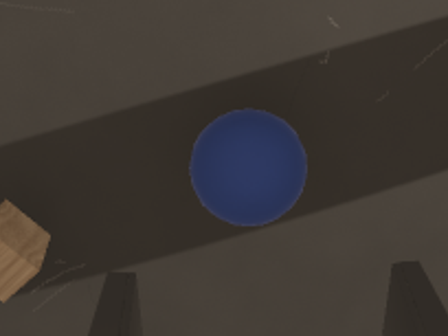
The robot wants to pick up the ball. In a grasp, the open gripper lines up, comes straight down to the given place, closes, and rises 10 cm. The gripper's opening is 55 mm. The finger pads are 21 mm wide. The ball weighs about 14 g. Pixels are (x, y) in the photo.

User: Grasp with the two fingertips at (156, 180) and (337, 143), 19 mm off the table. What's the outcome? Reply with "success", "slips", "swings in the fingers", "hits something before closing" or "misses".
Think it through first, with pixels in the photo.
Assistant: Way in: clear.
The fingers overlap it by 16 mm from their tips.
Width at the pads: 34 mm
Once gripped, the pads press on it about 10° from head-on.
Weight: about 14 g
Center of mass: (248, 167), 3 mm horizontally from the middle of where it's gripped
The pads can hold that.
Answer: success
